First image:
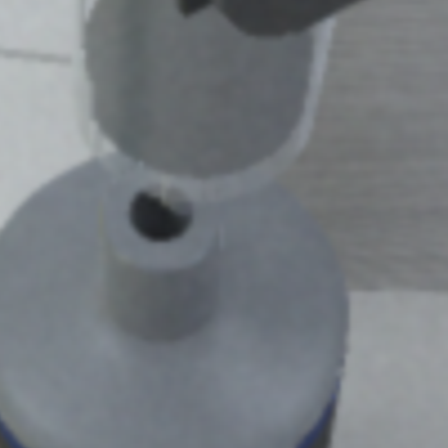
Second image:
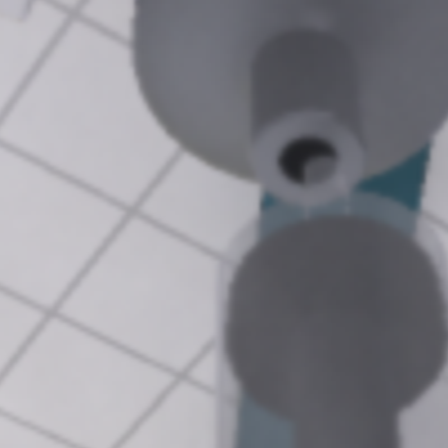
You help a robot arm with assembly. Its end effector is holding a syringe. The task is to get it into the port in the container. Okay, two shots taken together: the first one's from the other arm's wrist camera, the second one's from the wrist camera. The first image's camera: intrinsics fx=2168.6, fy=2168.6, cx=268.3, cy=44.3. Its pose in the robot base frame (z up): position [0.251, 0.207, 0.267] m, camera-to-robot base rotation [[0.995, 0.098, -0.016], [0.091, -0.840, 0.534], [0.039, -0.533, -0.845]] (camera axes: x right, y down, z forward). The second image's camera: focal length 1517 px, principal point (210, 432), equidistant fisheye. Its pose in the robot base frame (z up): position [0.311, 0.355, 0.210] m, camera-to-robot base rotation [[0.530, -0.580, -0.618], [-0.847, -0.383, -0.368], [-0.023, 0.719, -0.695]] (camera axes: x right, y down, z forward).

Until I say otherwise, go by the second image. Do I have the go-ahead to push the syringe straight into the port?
Not yet. Tilt the syringe's back end 2° farther from the camera, pivoting on its tip. Move the syringe 1 mm left and 2 mm farther from the camera. Then push it straight in.
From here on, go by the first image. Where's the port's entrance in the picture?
(161, 213)
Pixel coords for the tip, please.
(183, 196)
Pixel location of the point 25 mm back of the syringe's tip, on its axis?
(198, 51)
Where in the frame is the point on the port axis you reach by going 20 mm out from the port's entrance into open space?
(160, 104)
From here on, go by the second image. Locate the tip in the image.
(323, 172)
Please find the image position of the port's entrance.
(308, 161)
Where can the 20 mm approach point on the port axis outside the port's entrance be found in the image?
(314, 290)
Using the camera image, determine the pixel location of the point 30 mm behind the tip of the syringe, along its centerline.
(341, 374)
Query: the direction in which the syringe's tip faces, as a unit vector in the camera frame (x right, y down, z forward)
[0.01, -0.69, 0.72]
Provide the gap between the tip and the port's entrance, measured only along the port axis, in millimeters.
4 mm
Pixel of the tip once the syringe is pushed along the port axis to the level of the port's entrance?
(322, 148)
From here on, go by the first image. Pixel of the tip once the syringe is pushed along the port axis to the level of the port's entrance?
(183, 217)
